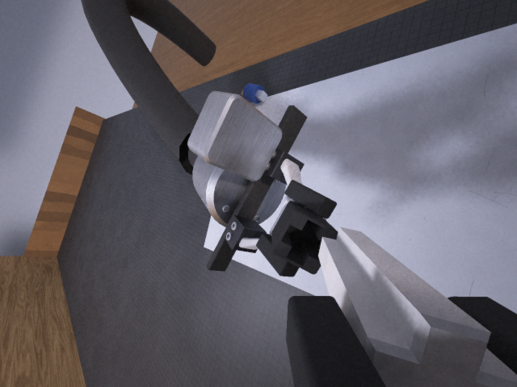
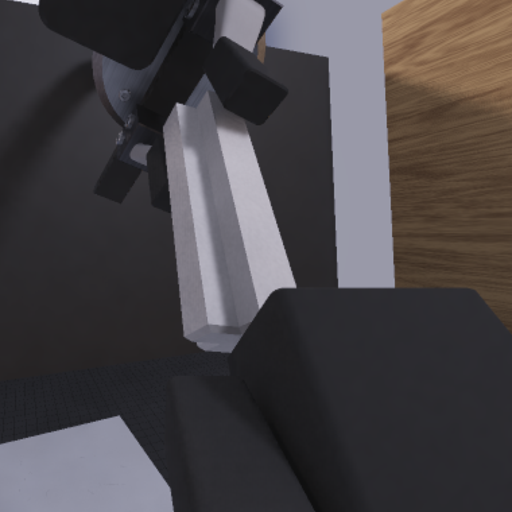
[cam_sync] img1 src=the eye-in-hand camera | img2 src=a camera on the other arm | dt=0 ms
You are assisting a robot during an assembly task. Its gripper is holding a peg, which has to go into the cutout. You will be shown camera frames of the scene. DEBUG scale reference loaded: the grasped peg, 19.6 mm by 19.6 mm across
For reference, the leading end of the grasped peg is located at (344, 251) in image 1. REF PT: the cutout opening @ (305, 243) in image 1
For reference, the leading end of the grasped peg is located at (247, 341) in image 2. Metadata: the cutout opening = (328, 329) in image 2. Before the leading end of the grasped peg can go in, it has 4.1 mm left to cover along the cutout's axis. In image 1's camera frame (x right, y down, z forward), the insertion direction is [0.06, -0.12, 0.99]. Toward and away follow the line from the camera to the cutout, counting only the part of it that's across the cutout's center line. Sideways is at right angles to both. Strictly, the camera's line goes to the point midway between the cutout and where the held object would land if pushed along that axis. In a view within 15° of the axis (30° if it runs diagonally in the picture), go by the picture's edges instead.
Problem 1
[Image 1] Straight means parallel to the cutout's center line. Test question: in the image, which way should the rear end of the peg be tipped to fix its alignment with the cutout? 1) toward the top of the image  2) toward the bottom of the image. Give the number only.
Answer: 2
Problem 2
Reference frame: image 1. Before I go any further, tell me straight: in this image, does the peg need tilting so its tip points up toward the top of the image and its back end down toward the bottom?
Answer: Yes
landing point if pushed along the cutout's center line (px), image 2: (253, 366)
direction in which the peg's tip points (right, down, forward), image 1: [0.20, -0.05, 0.98]
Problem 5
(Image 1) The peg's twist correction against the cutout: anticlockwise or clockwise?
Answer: The twist correction is clockwise.
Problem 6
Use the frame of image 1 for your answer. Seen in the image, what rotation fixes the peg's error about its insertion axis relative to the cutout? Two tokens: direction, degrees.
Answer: clockwise 17.5
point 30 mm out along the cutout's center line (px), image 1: (322, 281)
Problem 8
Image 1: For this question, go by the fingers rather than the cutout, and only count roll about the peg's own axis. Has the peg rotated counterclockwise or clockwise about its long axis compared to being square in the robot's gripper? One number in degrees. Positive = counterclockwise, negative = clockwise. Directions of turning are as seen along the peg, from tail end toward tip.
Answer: -9.5
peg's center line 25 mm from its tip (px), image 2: (222, 220)
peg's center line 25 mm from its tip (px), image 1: (363, 280)
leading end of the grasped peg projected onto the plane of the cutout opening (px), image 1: (340, 247)
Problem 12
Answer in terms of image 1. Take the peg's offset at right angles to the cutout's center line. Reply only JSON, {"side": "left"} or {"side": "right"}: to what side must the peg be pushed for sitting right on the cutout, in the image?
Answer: {"side": "left"}
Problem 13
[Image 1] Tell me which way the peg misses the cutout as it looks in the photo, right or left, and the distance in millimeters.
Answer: Right, 15.3 millimeters
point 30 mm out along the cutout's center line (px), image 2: (262, 180)
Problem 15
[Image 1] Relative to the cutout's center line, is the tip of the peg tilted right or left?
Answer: right
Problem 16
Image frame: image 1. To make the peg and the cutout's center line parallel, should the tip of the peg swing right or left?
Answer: left
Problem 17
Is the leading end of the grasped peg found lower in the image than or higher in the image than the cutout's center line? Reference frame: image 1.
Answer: lower
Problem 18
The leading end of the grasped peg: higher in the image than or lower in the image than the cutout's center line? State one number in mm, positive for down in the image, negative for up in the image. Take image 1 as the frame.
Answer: +1.4
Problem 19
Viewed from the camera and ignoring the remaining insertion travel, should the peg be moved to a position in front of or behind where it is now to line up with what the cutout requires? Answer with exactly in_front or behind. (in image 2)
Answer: in_front
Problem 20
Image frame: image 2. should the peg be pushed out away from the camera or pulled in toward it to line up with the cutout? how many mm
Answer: pulled in toward the camera, 10.2 mm
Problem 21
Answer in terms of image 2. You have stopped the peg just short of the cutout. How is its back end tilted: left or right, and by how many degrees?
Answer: Right, 3.9°
